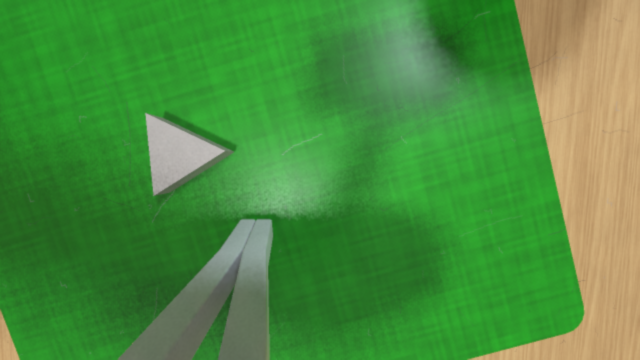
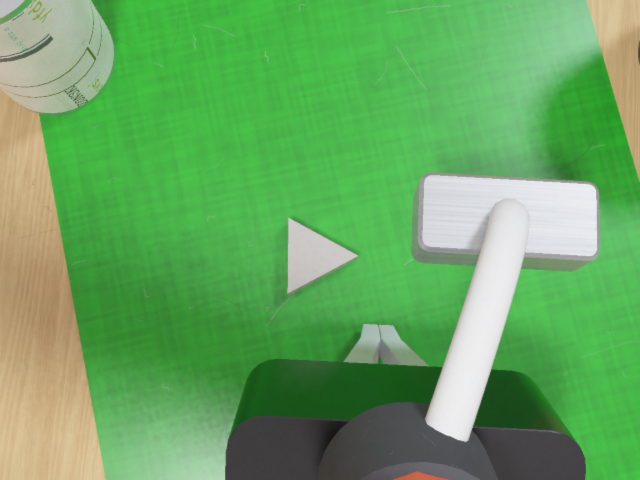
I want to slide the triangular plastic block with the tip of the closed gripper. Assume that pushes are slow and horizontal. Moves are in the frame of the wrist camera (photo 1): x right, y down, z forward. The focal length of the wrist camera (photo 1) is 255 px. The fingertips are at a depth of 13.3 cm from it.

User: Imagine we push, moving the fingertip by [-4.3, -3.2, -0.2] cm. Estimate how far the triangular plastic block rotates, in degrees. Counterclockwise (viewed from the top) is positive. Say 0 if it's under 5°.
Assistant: -31

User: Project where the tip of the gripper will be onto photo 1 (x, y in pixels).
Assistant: [172, 167]

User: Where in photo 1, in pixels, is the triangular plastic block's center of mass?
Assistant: [182, 154]

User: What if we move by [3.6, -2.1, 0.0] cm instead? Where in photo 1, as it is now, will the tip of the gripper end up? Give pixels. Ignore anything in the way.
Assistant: [326, 187]

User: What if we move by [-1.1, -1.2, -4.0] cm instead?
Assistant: [198, 215]

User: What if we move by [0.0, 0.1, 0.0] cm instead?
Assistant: [256, 230]

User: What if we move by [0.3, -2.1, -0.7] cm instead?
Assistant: [260, 188]

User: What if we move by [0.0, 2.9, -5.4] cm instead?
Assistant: [214, 354]
